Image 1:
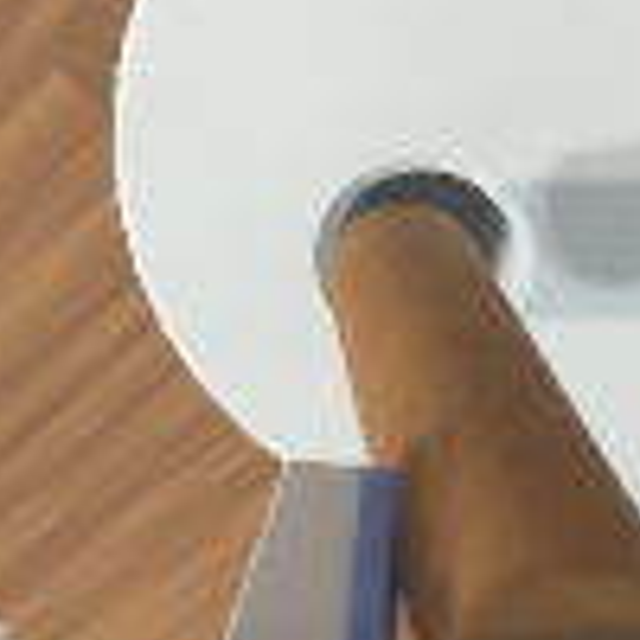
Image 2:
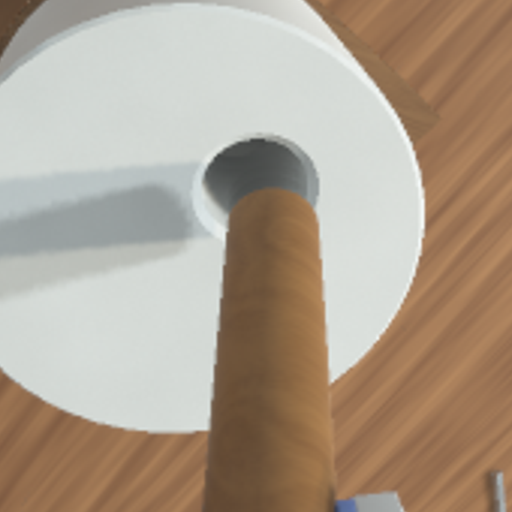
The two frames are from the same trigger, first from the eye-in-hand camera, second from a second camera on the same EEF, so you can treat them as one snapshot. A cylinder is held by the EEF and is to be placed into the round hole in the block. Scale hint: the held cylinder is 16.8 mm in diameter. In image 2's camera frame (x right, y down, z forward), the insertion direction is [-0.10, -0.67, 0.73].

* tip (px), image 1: (404, 278)
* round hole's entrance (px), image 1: (423, 261)
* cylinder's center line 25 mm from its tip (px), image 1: (434, 350)
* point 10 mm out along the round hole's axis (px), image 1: (422, 291)
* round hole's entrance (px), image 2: (256, 192)
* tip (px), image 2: (273, 227)
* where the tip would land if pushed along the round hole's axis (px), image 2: (265, 200)
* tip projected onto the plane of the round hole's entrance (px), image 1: (407, 245)

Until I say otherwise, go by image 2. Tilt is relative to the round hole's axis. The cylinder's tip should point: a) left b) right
a

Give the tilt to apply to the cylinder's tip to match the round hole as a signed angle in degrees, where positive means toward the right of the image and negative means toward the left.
-9°

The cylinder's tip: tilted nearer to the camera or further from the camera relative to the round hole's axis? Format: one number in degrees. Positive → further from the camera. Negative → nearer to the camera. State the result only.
-2

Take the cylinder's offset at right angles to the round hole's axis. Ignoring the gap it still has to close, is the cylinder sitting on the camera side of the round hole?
No

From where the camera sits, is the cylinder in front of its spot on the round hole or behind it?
behind

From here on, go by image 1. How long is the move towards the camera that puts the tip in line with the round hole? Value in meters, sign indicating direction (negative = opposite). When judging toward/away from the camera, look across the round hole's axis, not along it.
-0.0018
